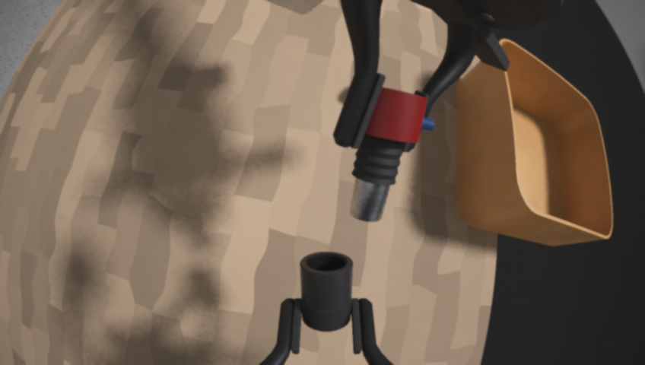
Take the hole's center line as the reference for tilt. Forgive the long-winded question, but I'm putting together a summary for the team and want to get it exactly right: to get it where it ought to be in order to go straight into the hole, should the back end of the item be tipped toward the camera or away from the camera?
Away
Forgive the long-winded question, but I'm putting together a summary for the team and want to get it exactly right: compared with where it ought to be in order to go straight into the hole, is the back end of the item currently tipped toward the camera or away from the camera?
Toward
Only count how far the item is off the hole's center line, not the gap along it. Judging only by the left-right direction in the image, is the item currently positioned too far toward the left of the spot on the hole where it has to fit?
No
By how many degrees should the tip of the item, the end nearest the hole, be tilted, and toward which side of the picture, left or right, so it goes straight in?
10° to the right
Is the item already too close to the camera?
No
